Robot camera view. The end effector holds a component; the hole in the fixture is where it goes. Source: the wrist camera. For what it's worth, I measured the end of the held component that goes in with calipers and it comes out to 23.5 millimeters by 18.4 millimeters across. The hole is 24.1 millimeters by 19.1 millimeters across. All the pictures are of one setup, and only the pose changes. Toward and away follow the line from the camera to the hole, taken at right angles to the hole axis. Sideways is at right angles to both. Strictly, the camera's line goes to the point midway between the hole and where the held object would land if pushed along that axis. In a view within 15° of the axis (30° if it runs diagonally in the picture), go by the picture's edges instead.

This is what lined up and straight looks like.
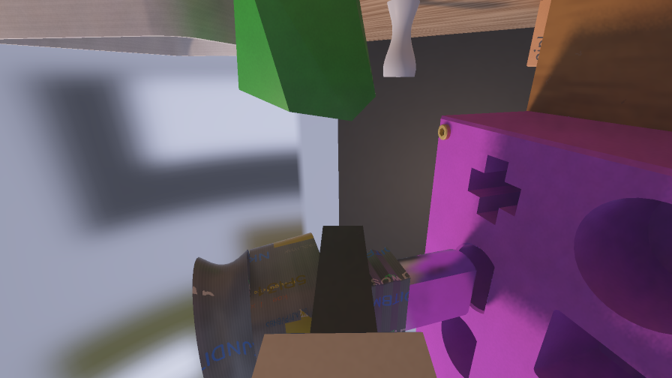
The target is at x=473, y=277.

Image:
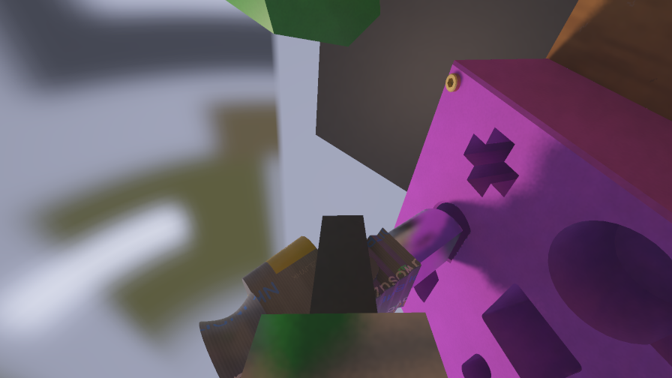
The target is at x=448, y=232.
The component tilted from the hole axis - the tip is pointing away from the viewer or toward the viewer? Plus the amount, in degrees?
Away, 8°

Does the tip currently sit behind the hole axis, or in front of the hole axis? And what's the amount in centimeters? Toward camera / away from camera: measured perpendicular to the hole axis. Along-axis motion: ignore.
In front, 0.03 cm

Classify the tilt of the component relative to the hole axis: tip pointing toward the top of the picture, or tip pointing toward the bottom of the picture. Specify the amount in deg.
Up, 18°
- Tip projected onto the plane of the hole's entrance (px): x=449, y=232
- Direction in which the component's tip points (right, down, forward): [0.79, -0.40, 0.46]

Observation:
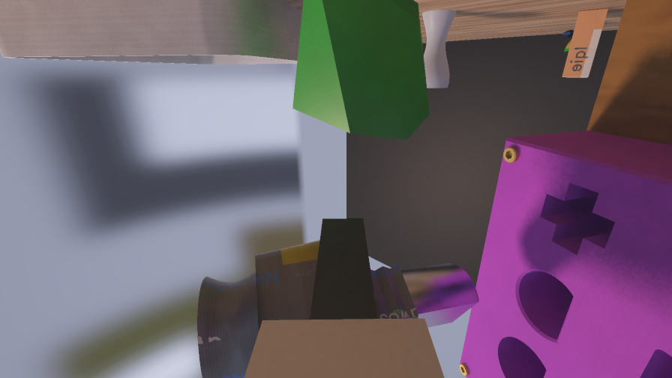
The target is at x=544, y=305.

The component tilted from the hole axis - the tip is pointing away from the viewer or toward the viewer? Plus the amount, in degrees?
Away, 3°

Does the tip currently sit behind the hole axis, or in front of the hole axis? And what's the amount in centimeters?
Behind, 0.76 cm

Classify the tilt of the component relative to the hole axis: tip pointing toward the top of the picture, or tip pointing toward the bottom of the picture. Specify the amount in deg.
Down, 2°
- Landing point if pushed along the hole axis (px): x=516, y=280
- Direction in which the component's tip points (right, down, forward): [0.95, -0.05, 0.30]

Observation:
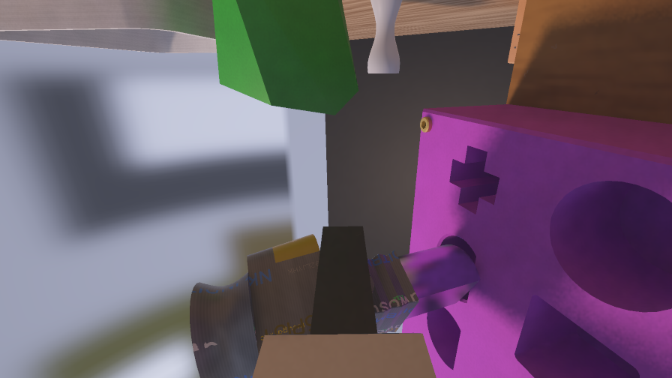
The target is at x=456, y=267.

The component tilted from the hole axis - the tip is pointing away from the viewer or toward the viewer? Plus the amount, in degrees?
Toward, 1°

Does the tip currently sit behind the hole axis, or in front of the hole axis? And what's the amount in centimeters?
In front, 0.08 cm

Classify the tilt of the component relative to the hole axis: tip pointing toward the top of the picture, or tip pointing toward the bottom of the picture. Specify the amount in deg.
Up, 1°
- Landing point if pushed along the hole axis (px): x=460, y=274
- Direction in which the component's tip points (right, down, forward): [0.94, -0.16, 0.29]

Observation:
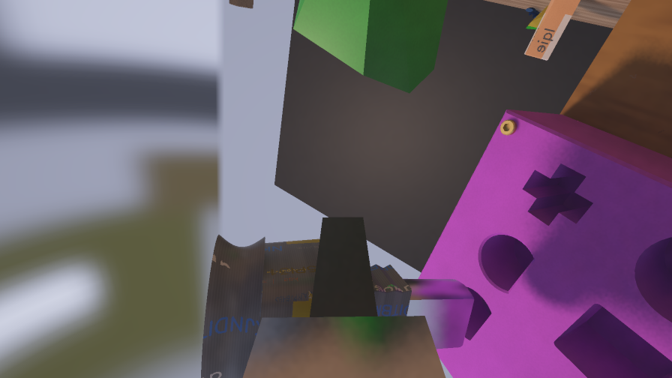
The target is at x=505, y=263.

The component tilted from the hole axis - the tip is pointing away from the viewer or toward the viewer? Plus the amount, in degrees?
Toward, 6°

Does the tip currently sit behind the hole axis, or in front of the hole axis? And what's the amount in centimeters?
Behind, 0.63 cm

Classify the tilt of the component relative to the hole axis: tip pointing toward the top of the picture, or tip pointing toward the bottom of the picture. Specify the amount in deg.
Down, 15°
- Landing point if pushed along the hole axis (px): x=506, y=291
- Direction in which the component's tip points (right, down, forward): [0.96, 0.09, 0.28]

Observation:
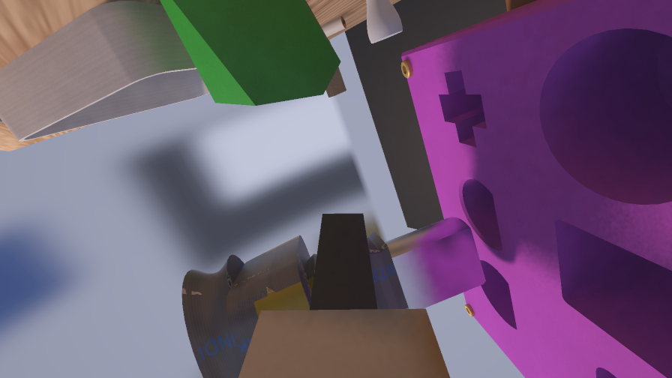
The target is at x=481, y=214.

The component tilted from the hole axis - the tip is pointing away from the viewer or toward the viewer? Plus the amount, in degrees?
Away, 2°

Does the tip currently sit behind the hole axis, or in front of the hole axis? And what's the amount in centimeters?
Behind, 0.50 cm

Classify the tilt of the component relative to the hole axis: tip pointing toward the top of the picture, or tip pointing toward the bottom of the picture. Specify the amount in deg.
Down, 2°
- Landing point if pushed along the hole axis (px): x=488, y=239
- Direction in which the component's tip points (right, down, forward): [0.94, -0.34, 0.08]
